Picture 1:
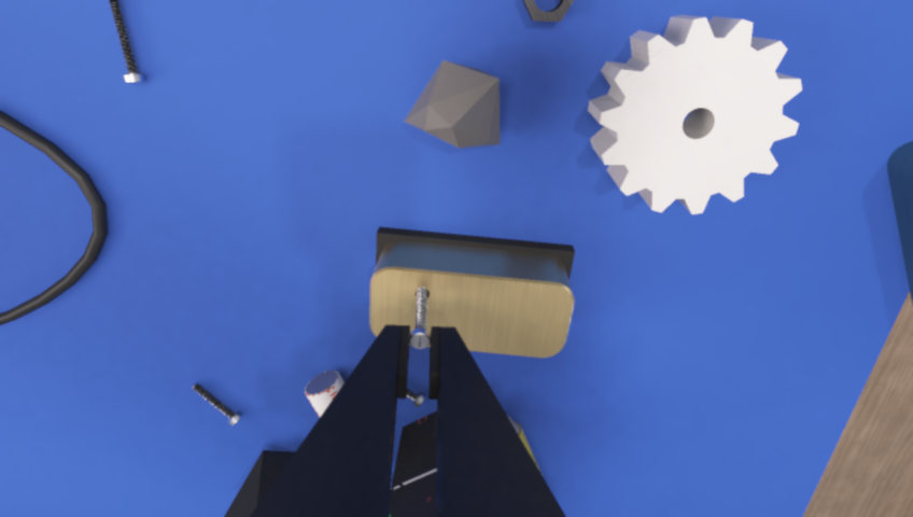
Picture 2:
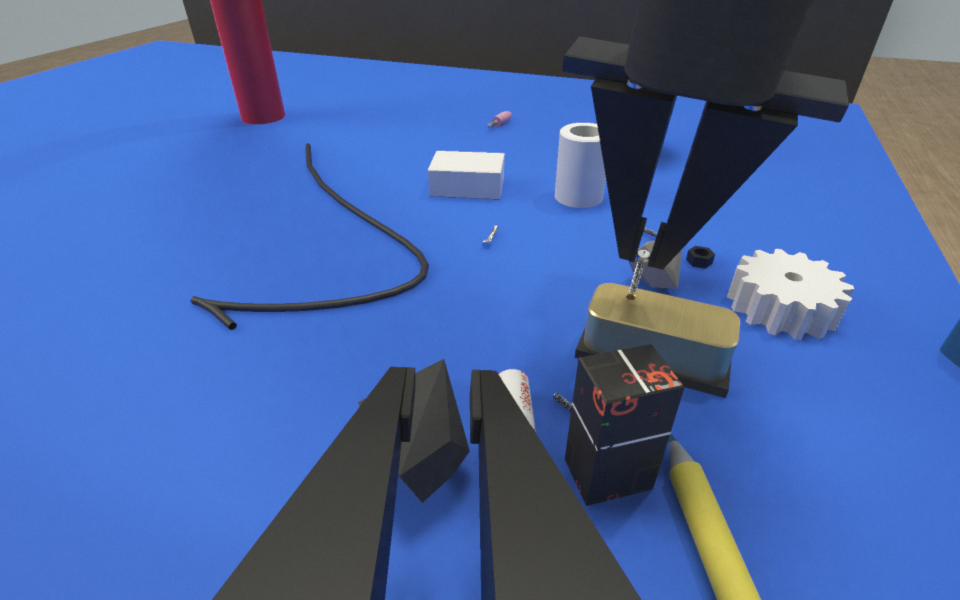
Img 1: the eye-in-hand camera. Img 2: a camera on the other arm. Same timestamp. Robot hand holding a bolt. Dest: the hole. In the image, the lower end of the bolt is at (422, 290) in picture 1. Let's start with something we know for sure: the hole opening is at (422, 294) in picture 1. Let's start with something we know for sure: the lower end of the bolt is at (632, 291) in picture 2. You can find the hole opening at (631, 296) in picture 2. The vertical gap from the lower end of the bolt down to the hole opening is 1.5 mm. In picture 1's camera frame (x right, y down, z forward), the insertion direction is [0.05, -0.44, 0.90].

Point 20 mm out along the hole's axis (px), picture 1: (415, 331)
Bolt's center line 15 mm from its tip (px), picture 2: (639, 266)
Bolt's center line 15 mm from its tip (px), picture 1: (420, 323)

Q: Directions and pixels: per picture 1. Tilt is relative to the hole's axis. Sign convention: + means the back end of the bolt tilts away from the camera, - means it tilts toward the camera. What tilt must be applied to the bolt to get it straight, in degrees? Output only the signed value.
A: -7
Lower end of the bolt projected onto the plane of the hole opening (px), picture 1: (422, 288)

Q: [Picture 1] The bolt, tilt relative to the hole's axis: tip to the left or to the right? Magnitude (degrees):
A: 6° left

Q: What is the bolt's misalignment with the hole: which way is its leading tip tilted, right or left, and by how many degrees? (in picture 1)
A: Left, 6 degrees

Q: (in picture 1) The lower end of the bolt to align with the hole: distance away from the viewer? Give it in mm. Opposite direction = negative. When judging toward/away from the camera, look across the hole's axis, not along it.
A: 2.3

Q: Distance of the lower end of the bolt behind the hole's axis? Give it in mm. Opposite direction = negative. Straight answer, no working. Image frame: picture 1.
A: -2.3
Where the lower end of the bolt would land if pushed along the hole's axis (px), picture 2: (631, 294)
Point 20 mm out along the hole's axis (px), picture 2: (638, 259)
